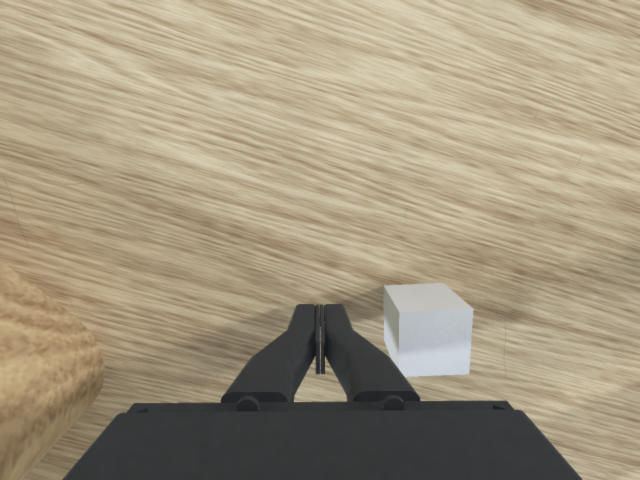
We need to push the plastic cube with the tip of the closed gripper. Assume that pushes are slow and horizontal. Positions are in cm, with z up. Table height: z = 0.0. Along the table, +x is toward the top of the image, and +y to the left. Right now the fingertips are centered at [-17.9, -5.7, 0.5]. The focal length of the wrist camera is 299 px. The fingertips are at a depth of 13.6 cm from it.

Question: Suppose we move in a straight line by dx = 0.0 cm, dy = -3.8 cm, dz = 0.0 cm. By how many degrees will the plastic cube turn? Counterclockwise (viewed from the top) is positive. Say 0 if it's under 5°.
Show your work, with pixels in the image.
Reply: The push goes from [319, 317] to [402, 316].
In the image, it goes mostly right.
The center of mass is at [422, 326]. Projected to the push's height, it's at [416, 316].
The push's line passes through the center of mass.
Pushing right, through the center of mass, slides it with almost no turn.
Answer: 0

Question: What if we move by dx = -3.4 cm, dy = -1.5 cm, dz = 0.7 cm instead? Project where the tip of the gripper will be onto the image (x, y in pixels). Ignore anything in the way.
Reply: [354, 393]
